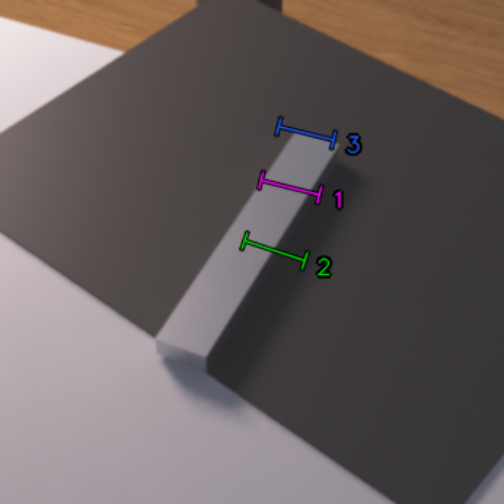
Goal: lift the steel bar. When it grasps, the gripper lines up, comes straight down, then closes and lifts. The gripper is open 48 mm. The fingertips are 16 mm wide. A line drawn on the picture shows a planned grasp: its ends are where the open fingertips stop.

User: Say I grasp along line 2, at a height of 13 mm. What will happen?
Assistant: A finger hits the steel bar on the way in.
